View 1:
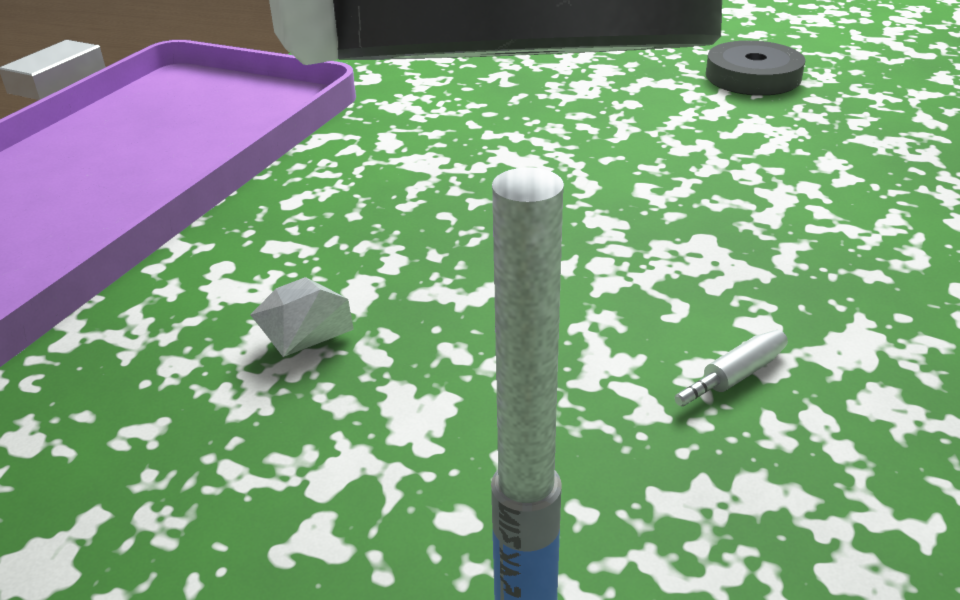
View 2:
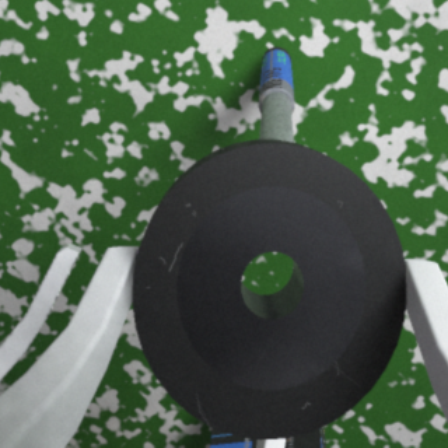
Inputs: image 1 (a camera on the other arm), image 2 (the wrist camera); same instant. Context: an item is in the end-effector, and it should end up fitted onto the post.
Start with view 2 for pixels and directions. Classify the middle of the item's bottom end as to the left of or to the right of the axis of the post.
Left

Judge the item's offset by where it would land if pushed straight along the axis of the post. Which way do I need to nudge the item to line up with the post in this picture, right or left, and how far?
Right, 2 mm

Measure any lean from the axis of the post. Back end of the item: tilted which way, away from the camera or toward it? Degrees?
Toward the camera, 20.0°

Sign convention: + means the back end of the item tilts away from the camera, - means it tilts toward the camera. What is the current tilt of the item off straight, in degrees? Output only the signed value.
-20.0

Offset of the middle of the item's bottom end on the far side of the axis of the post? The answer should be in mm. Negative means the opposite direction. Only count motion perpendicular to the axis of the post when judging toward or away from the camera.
+2
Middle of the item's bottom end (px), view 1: (522, 52)
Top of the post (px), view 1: (527, 184)
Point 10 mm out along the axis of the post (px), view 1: (528, 107)
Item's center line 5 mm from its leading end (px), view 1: (521, 4)
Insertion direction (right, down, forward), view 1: [0.03, 0.81, 0.58]
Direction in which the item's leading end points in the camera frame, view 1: [0.04, 0.97, 0.25]
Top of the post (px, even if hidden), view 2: (276, 197)
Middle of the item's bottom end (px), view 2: (265, 264)
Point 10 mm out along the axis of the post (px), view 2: (276, 226)
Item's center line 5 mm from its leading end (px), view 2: (268, 274)
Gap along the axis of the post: 18 mm
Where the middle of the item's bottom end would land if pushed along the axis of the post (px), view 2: (267, 207)
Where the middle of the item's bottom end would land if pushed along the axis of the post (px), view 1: (522, 195)

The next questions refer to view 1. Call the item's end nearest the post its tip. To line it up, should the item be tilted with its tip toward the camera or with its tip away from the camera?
Tilt it 21.2° with its tip away from the camera.
